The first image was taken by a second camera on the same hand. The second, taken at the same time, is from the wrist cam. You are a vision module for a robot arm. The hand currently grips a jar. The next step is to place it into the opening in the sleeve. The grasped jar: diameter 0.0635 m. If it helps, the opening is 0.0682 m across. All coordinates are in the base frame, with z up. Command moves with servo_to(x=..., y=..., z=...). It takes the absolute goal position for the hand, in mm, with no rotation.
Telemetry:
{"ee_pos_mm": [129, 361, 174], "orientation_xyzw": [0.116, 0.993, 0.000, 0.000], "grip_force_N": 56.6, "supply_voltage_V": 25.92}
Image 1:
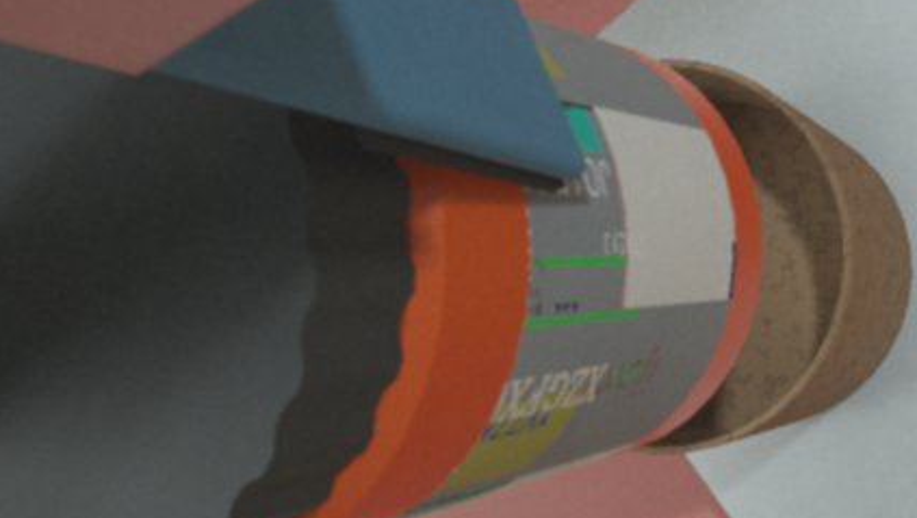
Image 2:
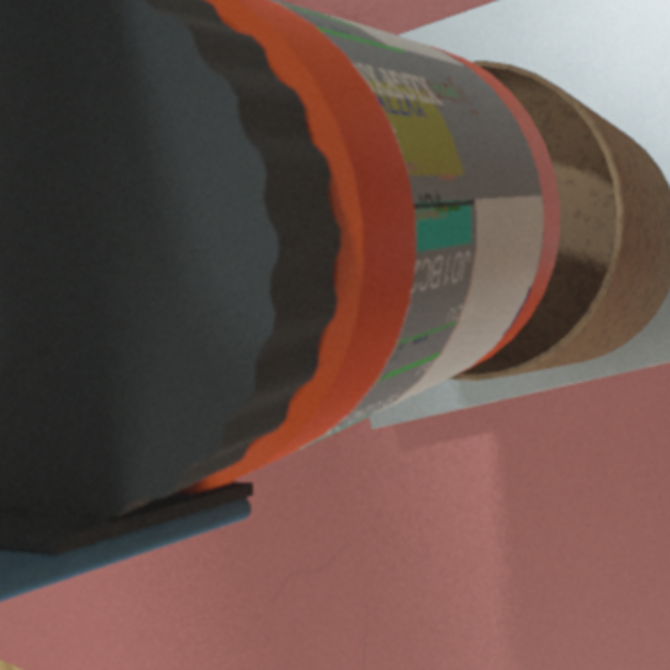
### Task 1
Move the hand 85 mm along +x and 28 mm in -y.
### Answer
servo_to(x=214, y=333, z=174)
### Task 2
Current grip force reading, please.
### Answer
56.6 N
